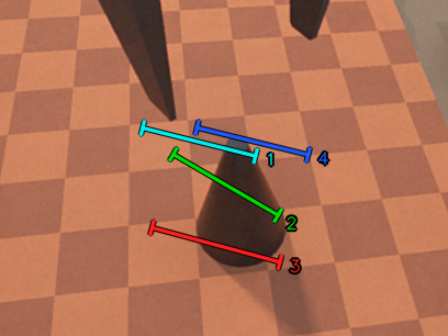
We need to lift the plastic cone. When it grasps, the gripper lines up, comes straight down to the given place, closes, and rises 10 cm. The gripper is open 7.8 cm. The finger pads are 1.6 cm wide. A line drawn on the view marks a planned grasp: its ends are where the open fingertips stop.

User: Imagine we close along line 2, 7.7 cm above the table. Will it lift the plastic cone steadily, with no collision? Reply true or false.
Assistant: false
